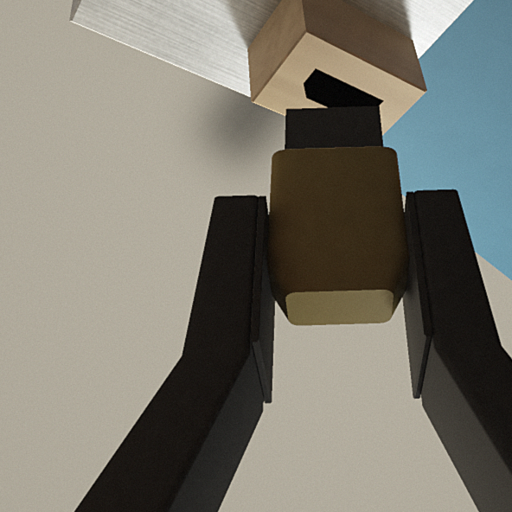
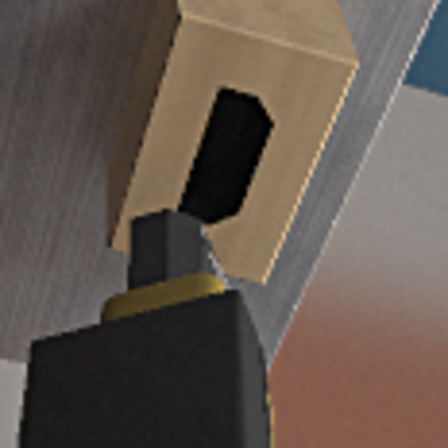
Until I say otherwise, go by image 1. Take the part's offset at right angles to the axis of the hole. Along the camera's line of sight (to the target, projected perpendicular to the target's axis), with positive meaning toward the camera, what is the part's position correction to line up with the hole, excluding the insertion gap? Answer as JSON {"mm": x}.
{"mm": -7.2}

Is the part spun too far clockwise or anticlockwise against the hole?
anticlockwise

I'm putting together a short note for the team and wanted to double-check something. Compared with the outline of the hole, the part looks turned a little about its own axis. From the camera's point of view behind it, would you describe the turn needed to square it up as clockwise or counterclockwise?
Clockwise

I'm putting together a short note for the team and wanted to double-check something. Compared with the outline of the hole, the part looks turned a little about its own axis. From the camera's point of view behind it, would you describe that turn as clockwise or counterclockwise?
Counterclockwise

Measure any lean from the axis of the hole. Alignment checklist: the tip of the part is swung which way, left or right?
right

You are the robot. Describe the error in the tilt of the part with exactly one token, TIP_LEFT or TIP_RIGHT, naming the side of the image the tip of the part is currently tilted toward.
TIP_RIGHT

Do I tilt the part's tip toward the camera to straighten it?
Yes.

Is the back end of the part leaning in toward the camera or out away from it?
toward

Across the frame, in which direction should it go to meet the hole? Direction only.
right

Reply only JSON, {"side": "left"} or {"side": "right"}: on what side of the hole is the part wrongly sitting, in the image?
{"side": "left"}
